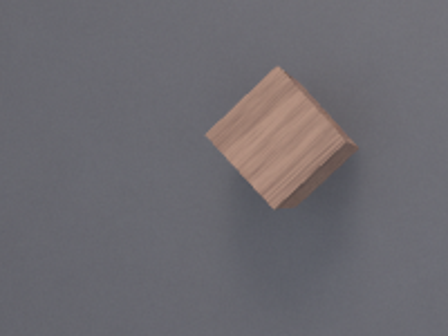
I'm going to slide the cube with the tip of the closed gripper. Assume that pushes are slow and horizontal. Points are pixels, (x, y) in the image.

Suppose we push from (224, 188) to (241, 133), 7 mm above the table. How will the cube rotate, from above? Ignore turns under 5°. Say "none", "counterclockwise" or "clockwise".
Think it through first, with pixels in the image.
In the image, it goes mostly up.
The center of mass is at (287, 142). Projected to the push's height, it's at (294, 144).
The push's line passes left of the center of mass.
Pushing up, left of the center of mass, turns it clockwise.
Answer: clockwise
